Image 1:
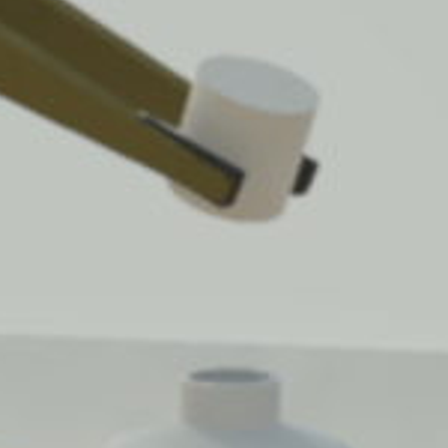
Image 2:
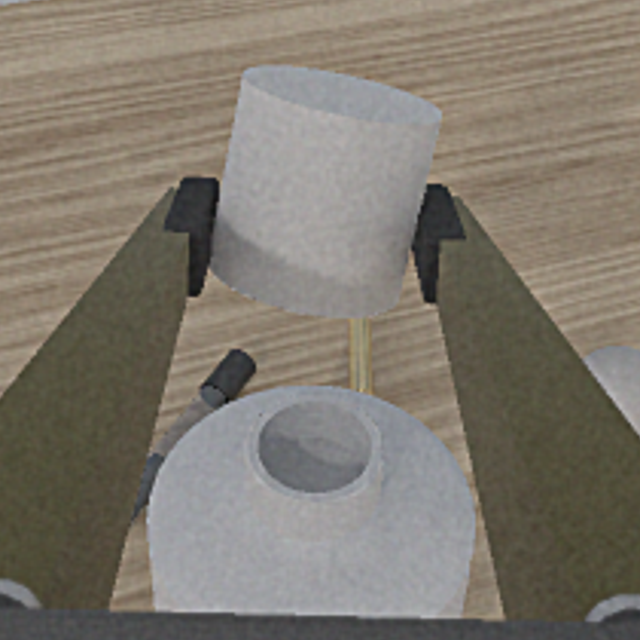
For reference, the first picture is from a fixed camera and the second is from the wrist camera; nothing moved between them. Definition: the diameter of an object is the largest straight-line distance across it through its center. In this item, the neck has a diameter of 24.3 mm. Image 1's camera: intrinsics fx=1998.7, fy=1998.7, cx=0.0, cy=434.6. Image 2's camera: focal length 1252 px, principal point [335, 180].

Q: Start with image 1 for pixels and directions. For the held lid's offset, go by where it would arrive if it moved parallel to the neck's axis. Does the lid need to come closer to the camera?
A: Yes.
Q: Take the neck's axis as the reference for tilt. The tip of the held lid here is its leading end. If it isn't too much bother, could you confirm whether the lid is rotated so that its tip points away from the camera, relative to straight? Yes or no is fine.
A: Yes
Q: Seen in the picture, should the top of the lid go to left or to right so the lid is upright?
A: left
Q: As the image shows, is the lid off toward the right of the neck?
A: No
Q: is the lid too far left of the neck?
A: yes
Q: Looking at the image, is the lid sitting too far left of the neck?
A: Yes
